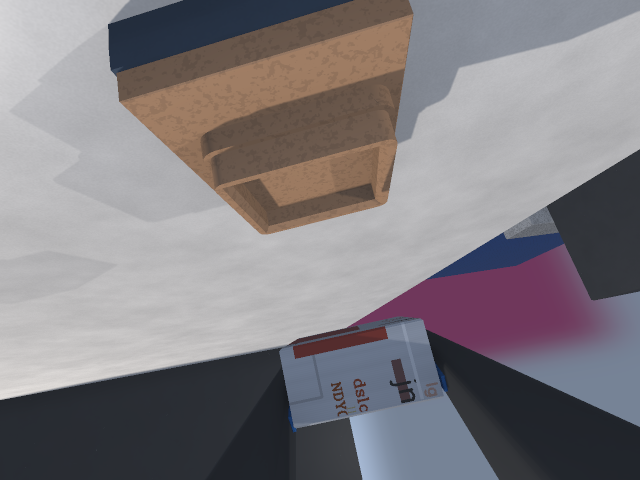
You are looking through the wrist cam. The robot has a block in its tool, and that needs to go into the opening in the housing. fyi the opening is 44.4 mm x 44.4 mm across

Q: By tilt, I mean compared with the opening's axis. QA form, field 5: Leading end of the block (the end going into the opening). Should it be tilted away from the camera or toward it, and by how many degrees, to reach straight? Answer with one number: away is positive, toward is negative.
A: 4°

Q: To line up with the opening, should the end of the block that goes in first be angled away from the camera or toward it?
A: away

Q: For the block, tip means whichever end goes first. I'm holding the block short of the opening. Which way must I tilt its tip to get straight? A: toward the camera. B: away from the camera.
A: B

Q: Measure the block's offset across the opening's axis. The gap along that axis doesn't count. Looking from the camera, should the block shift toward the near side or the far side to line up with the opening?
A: Near side

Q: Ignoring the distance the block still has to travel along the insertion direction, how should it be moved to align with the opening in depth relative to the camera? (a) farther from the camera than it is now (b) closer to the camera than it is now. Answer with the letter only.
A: b

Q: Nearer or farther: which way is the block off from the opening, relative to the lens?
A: Farther

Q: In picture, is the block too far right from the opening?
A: Yes

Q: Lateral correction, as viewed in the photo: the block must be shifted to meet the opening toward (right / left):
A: Left
